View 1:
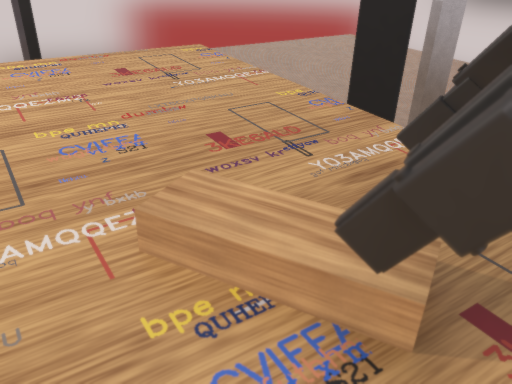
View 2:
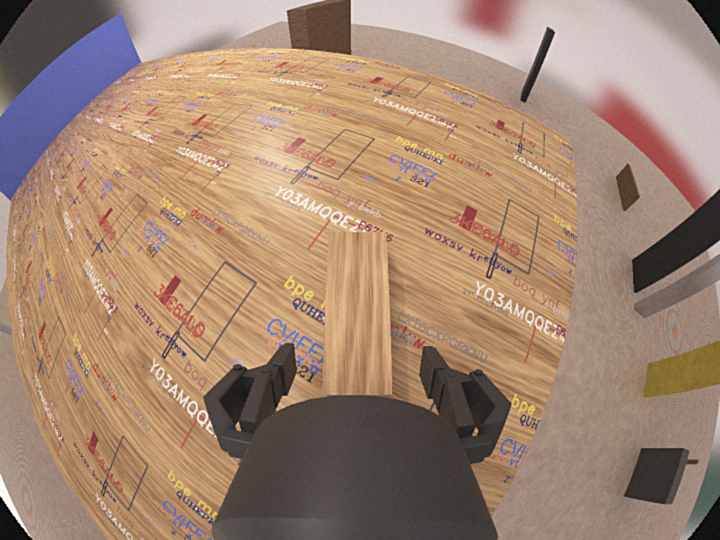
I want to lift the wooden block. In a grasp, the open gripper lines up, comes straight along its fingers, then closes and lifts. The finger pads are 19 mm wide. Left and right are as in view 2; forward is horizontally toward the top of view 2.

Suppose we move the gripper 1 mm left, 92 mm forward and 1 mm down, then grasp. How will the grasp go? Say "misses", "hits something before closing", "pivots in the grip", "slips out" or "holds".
misses
